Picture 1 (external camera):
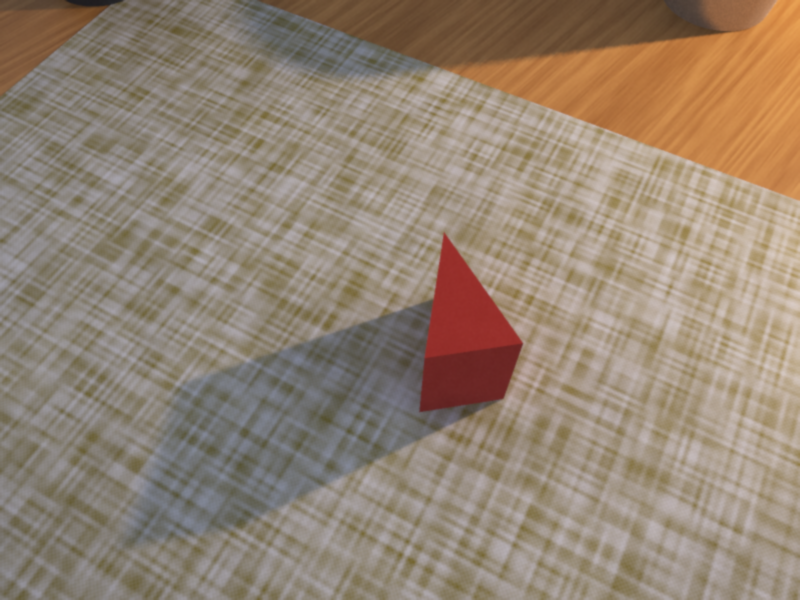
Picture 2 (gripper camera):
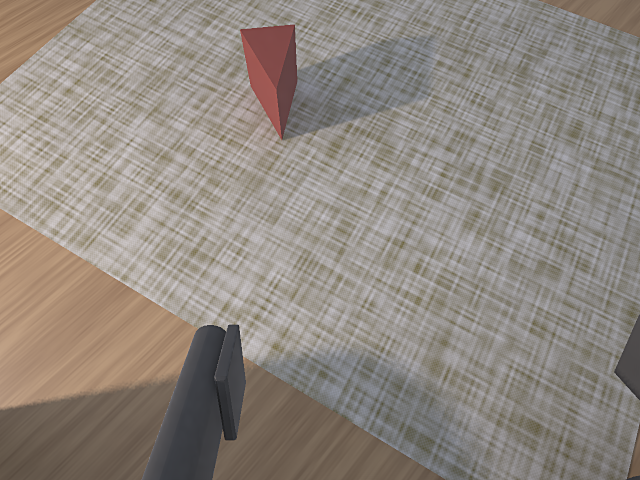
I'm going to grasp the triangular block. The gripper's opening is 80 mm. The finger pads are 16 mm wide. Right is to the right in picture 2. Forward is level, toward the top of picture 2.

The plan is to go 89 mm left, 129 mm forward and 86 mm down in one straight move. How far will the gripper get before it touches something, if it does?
All the way
